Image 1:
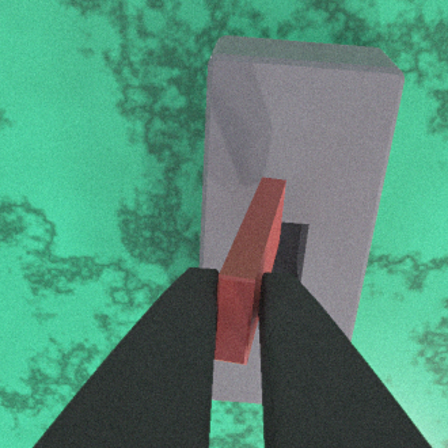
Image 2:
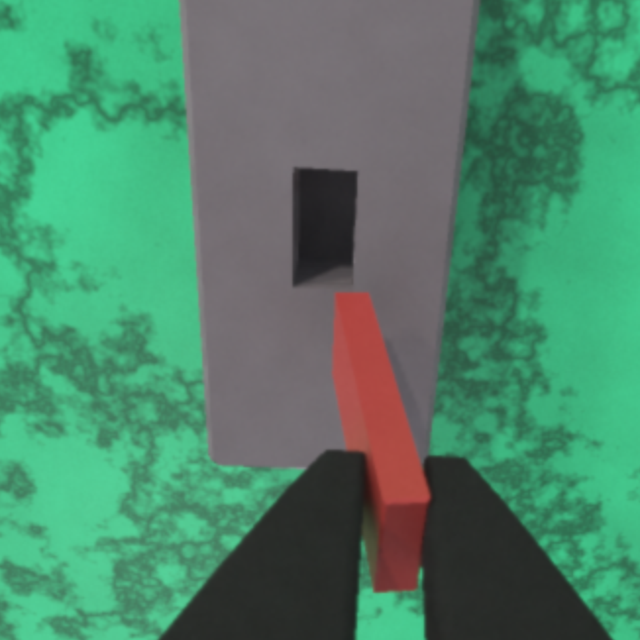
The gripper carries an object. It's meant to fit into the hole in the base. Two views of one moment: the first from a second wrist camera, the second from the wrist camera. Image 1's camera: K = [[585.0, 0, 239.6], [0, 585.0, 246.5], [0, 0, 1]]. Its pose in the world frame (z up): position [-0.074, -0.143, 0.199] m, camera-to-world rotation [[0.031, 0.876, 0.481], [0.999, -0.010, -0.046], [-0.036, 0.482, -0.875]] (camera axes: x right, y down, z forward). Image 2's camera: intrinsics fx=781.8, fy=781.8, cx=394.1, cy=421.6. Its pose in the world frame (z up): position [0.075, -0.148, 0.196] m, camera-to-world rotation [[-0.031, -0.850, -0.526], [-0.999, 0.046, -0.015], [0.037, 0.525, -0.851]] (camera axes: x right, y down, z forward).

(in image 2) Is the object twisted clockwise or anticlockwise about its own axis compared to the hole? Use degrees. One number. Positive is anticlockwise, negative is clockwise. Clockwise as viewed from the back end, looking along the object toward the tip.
0
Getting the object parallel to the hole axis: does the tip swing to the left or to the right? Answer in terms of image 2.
Right
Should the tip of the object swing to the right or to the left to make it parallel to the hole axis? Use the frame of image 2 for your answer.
Right
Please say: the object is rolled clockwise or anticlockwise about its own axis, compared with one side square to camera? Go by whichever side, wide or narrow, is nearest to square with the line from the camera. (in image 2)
Clockwise
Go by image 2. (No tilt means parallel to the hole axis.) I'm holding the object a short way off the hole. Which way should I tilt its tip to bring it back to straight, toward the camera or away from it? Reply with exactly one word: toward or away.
away
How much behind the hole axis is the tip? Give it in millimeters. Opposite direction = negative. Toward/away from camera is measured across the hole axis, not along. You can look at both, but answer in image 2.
+20.0
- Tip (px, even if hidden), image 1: (271, 209)
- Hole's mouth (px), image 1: (284, 258)
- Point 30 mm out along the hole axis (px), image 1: (287, 310)
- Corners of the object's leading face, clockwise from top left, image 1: (264, 178), (284, 180), (277, 239), (258, 237)
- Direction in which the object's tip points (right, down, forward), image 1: [0.16, -0.40, 0.90]
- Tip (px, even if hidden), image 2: (349, 332)
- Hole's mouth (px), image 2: (324, 231)
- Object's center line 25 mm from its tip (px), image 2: (365, 397)
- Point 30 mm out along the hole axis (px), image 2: (317, 284)
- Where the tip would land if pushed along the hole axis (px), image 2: (350, 320)
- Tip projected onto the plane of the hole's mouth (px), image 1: (270, 200)
